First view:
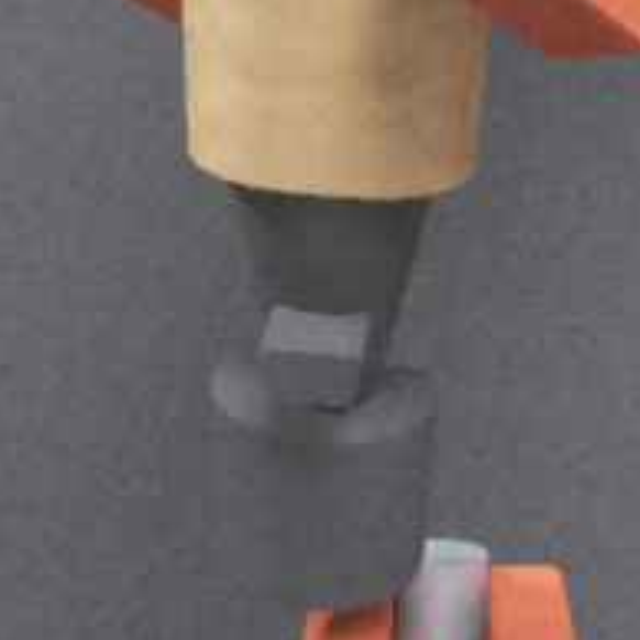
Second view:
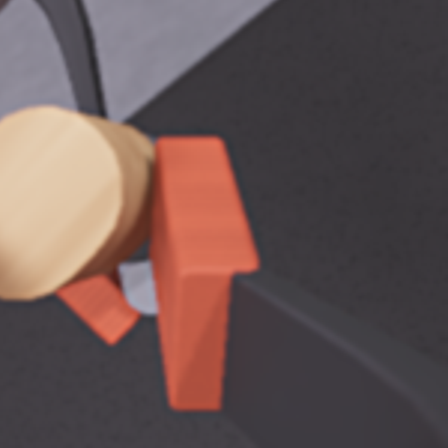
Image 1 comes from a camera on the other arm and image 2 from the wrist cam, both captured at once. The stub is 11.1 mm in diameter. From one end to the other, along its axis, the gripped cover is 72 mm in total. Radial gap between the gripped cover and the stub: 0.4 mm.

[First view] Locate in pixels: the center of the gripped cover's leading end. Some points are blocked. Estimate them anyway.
(321, 547)
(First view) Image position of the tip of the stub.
(440, 553)
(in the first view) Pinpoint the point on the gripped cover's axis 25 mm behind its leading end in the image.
(327, 334)
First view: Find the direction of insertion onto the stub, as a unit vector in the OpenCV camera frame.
[-0.01, 0.96, 0.28]
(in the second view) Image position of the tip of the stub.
(152, 285)
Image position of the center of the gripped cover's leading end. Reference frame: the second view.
(151, 197)
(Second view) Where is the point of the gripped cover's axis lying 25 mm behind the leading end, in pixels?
(119, 198)
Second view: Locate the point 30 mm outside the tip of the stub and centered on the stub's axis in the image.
(169, 336)
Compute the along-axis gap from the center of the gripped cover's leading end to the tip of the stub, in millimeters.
4.4
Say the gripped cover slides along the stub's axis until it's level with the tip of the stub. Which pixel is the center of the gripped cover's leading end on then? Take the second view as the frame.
(149, 192)
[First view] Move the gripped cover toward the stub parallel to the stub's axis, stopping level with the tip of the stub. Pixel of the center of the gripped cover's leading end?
(322, 586)
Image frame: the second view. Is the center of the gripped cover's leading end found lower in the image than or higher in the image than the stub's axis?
Higher
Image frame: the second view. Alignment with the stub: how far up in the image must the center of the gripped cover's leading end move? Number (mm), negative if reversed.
-17.8
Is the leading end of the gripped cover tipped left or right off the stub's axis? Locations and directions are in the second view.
Right
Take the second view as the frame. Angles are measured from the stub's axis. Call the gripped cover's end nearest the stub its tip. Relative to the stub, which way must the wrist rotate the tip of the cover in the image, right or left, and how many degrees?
Left, 16.9 degrees
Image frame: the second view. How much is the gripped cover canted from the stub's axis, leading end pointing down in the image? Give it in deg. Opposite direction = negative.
10.0
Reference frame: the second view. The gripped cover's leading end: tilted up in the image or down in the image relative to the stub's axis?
Down
